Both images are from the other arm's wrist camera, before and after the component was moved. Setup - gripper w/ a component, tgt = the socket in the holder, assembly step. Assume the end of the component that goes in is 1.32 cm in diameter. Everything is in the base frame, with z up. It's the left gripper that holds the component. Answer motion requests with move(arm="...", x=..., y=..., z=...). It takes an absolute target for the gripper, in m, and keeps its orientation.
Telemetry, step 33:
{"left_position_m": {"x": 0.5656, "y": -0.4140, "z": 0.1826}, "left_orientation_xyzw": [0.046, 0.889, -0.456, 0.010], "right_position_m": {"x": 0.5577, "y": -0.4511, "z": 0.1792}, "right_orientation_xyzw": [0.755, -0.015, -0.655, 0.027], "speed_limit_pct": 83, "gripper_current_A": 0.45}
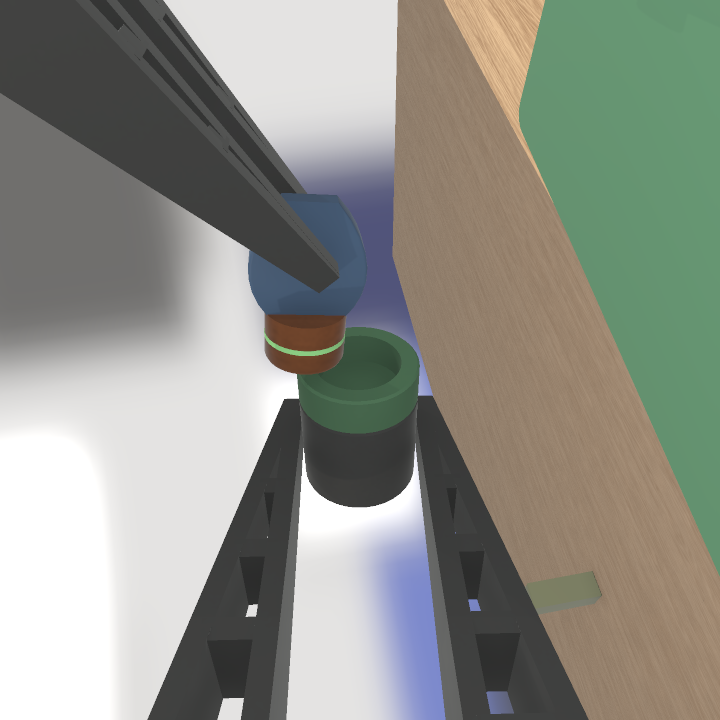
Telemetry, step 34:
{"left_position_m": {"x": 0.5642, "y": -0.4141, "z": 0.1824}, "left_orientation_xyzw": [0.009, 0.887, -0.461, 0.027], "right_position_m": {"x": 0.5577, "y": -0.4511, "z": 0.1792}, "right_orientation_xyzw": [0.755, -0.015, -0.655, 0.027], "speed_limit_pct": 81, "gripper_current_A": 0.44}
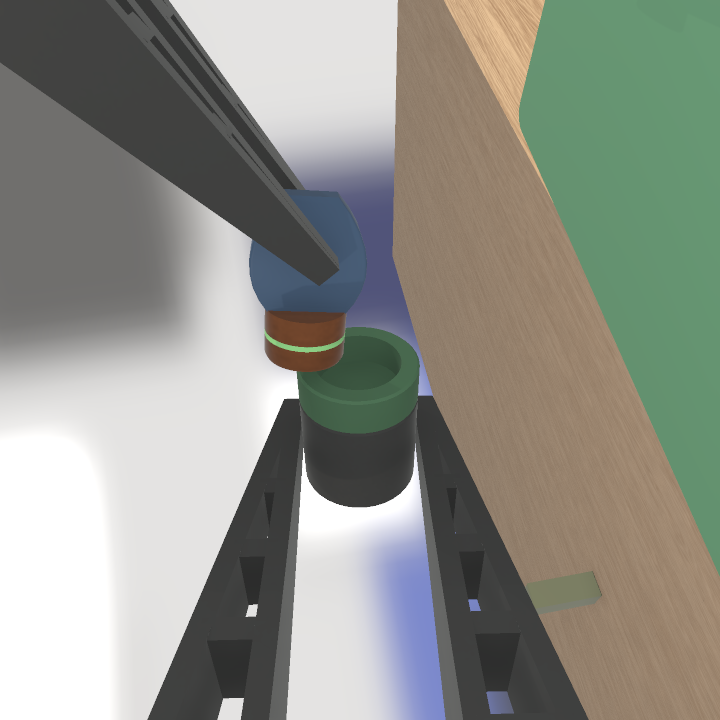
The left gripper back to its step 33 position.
move(arm="left", x=0.5656, y=-0.4140, z=0.1826)

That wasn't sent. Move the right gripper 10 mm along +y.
move(arm="right", x=0.5577, y=-0.4411, z=0.1792)
